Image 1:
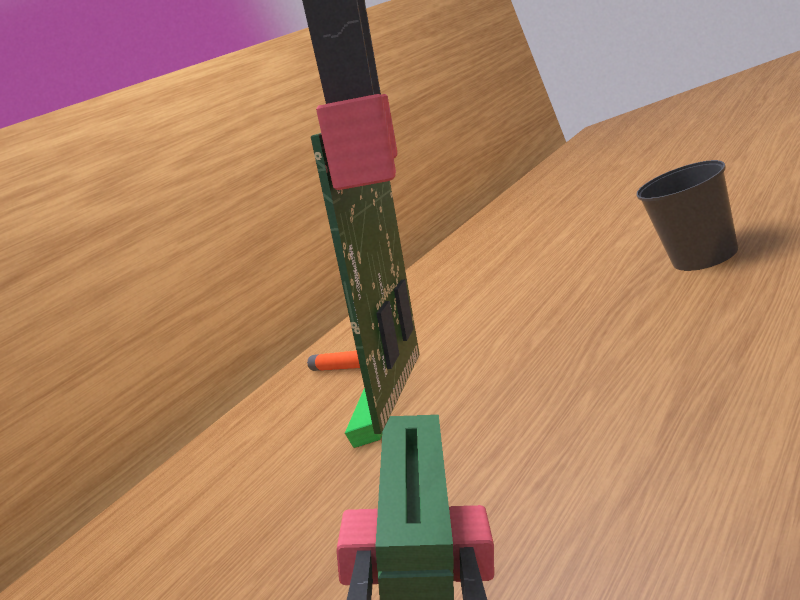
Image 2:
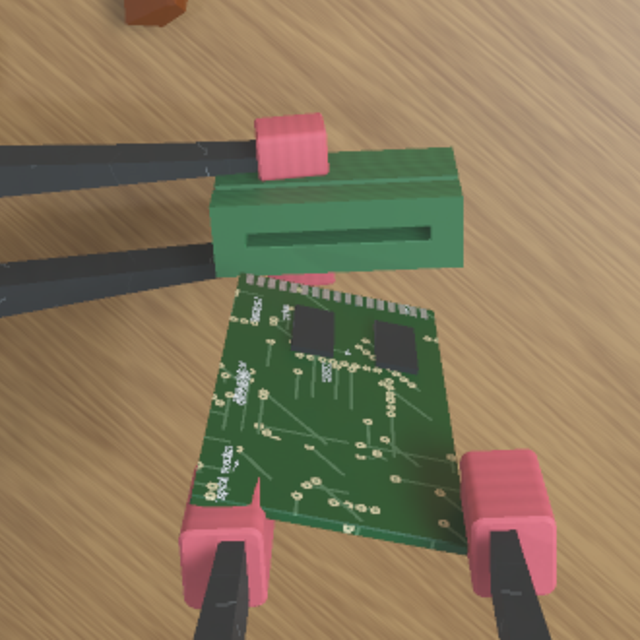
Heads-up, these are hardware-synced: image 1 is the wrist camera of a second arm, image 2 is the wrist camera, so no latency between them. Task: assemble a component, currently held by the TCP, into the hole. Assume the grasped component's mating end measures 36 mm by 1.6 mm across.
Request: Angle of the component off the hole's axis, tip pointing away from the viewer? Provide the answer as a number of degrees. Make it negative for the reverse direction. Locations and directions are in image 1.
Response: 0
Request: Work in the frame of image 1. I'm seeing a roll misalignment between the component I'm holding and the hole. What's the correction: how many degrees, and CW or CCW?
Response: 15° CCW
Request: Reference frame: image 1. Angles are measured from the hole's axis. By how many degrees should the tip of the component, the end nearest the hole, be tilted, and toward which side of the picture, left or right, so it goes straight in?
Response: 7° to the left
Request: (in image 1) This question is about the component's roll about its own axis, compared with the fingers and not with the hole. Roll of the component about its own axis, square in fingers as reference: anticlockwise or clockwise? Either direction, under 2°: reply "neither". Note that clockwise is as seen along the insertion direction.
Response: Clockwise
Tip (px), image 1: (399, 390)
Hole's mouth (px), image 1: (412, 469)
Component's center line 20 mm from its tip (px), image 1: (385, 314)
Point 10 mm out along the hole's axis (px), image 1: (410, 436)
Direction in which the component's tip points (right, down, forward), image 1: [0.16, 0.92, 0.35]
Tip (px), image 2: (336, 294)
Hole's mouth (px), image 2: (337, 237)
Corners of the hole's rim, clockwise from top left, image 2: (244, 234), (430, 226), (430, 240), (246, 248)
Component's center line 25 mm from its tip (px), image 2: (334, 368)
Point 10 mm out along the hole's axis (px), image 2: (337, 264)
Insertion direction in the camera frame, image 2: [-0.01, -0.37, 0.93]
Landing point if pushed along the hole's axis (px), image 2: (336, 228)
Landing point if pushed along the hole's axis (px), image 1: (404, 470)
